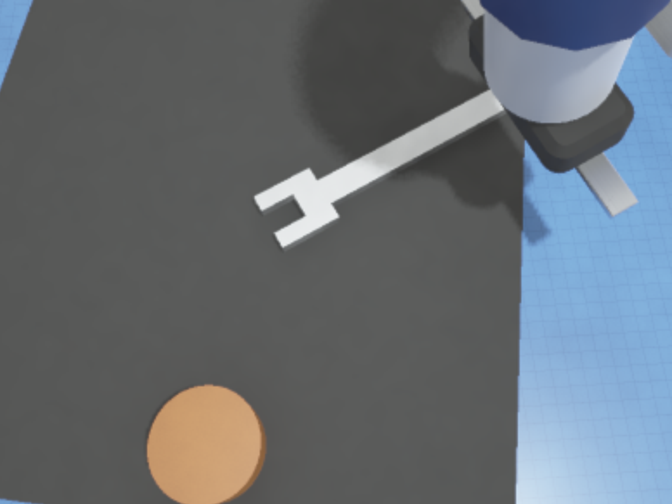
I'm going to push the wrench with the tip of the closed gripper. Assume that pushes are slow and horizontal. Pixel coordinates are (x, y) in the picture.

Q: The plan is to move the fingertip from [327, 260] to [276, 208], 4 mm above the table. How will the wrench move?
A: It slides, and turns clockwise by about 15° (seen from above).
